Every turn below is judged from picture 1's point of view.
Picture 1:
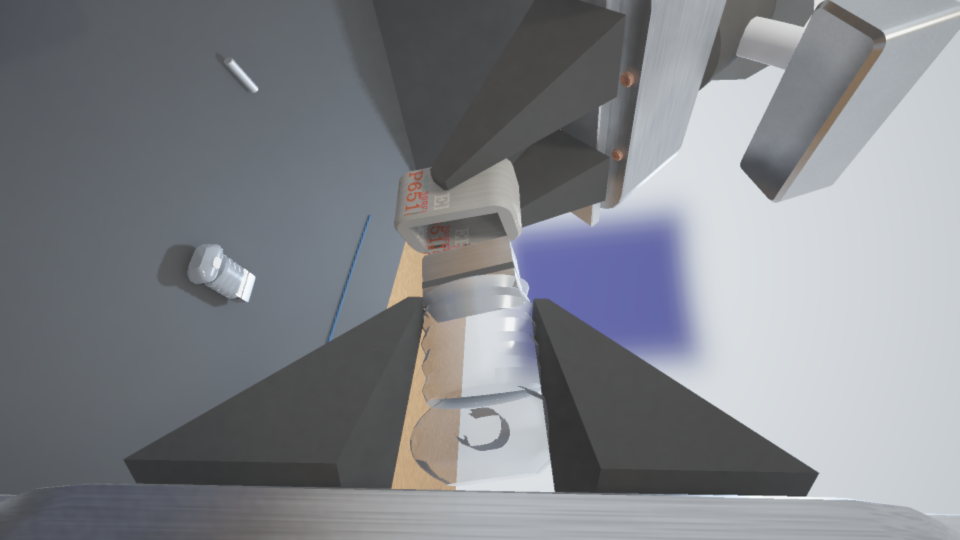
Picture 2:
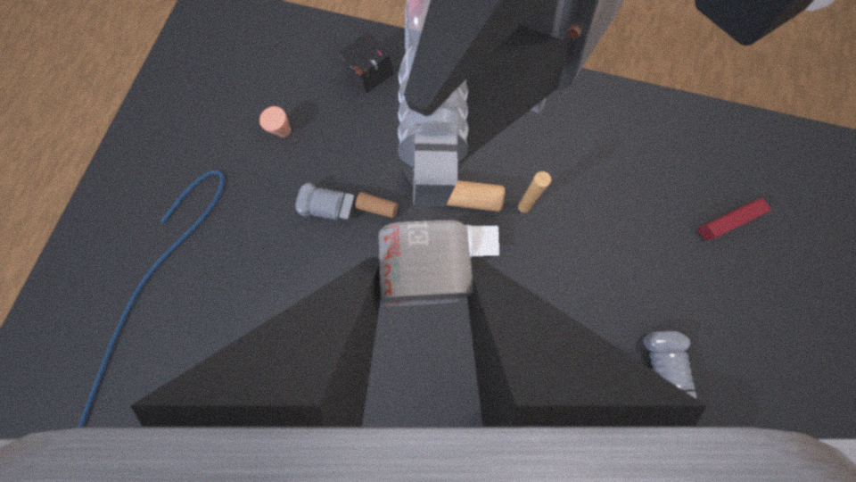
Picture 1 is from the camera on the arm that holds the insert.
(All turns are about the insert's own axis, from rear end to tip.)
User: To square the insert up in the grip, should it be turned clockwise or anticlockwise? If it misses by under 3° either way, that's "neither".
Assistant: clockwise
